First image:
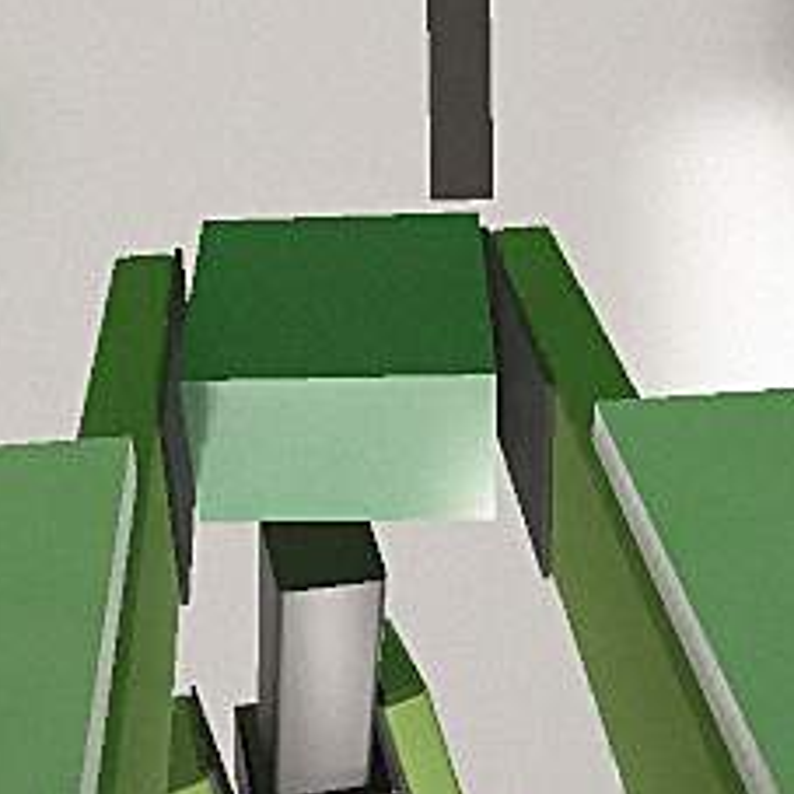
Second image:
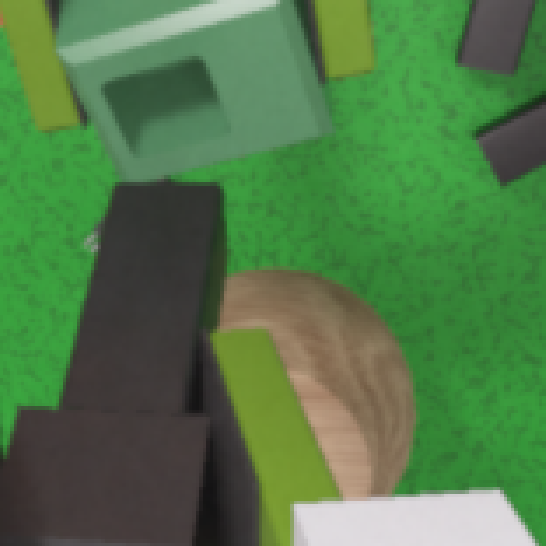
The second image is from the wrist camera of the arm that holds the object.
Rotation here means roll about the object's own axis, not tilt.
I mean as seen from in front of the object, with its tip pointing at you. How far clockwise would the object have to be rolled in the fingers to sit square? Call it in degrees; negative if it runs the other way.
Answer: -5

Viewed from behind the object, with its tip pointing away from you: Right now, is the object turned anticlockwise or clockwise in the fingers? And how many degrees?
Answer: 5 degrees anticlockwise
